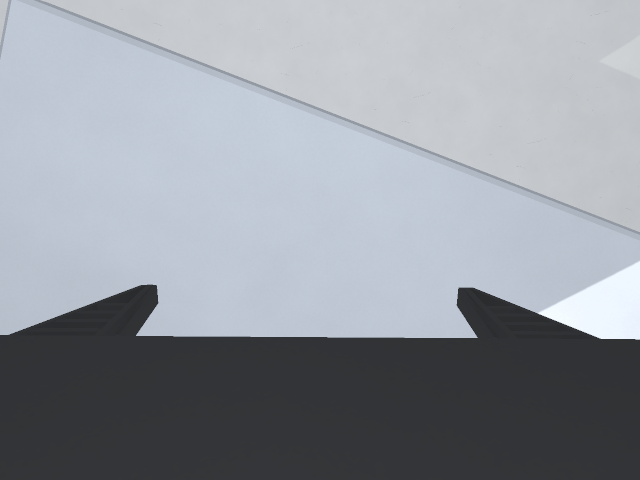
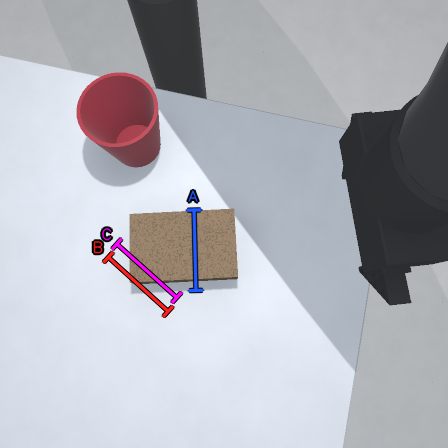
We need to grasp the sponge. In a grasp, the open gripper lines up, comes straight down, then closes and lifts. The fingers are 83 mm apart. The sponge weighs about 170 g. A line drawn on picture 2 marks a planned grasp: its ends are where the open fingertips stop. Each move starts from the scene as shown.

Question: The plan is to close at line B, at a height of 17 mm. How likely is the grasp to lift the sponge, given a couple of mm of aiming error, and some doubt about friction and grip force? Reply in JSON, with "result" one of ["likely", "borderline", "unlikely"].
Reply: {"result": "unlikely"}

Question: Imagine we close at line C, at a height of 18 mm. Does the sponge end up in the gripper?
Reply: No.
